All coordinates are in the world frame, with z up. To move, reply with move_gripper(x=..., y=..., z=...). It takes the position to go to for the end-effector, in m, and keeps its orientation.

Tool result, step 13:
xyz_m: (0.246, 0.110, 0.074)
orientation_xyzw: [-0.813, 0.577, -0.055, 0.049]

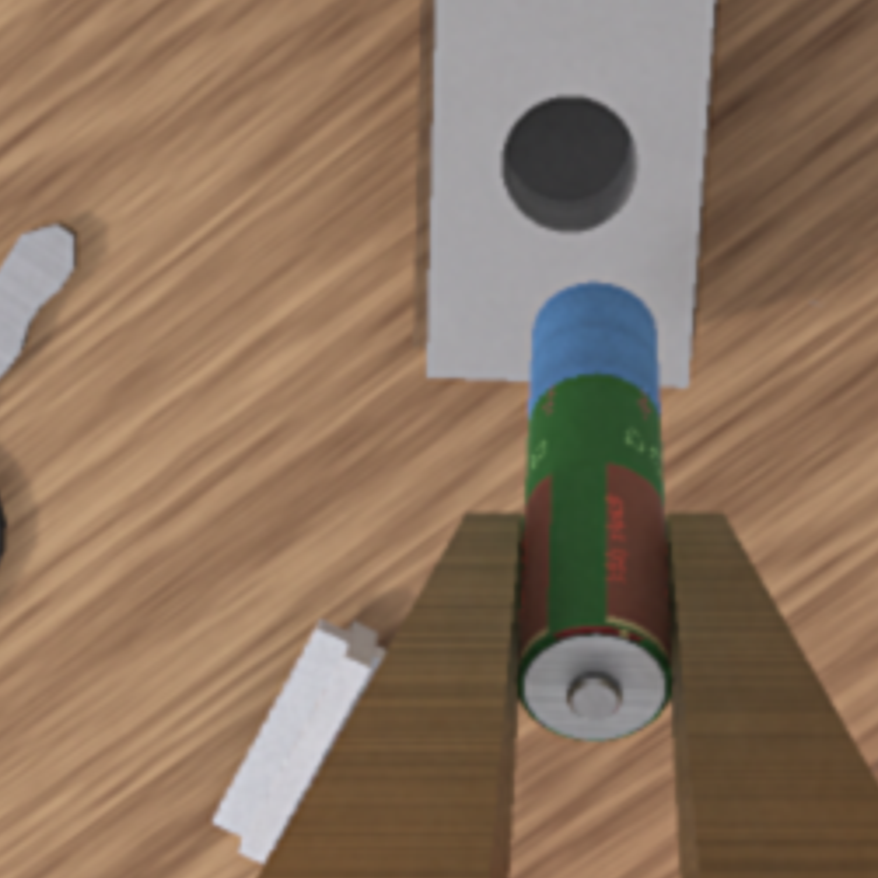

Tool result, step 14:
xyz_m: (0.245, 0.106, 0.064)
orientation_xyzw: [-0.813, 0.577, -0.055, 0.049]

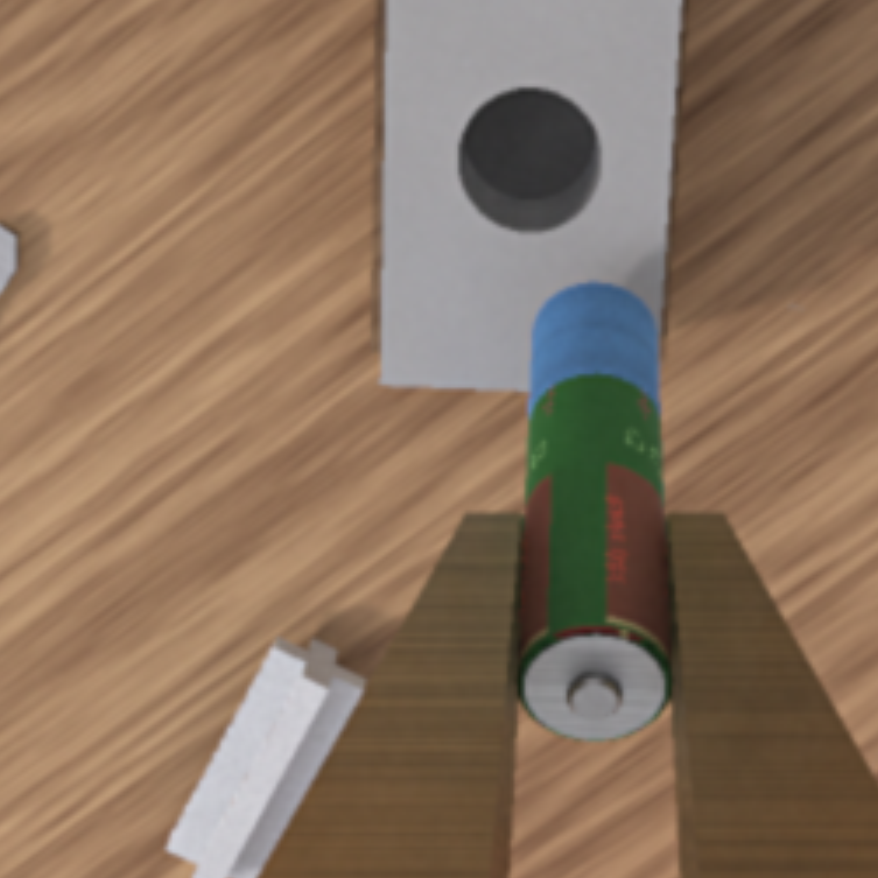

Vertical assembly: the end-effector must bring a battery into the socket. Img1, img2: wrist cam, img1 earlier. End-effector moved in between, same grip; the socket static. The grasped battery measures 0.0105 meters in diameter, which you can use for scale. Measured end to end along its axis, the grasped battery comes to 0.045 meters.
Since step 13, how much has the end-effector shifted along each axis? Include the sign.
(-0.001, -0.004, -0.010)
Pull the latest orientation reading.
[-0.813, 0.577, -0.055, 0.049]
